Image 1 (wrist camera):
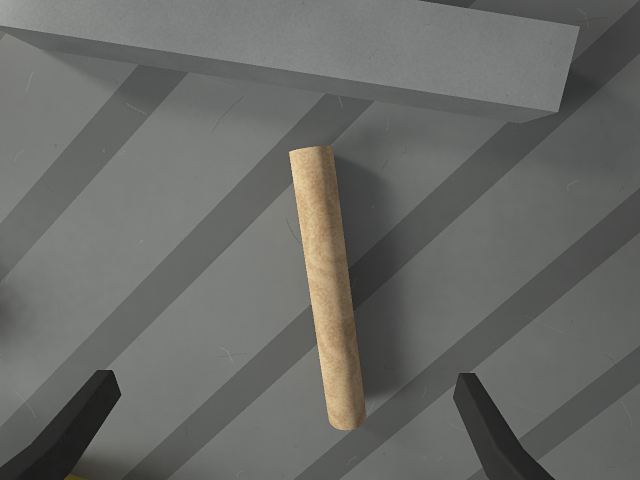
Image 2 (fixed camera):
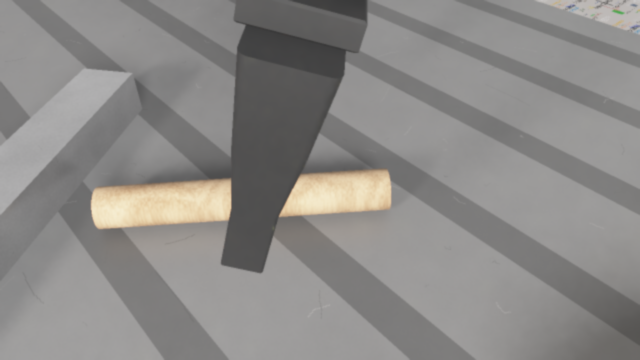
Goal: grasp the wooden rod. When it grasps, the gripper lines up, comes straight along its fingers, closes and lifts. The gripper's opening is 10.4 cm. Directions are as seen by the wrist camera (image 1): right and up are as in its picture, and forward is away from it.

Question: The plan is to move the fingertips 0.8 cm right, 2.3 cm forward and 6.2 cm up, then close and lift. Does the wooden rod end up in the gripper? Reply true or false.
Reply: false
